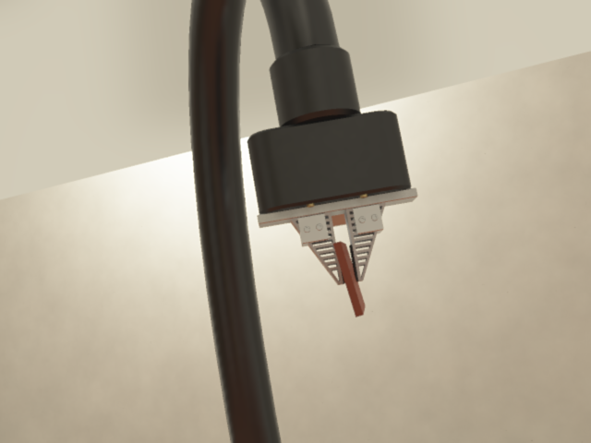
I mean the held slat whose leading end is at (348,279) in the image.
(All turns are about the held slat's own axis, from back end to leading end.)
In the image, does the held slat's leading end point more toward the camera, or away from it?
Toward
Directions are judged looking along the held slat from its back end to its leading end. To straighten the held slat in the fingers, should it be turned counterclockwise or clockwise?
Counterclockwise
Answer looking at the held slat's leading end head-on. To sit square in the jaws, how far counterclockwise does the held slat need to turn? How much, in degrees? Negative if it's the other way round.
-7
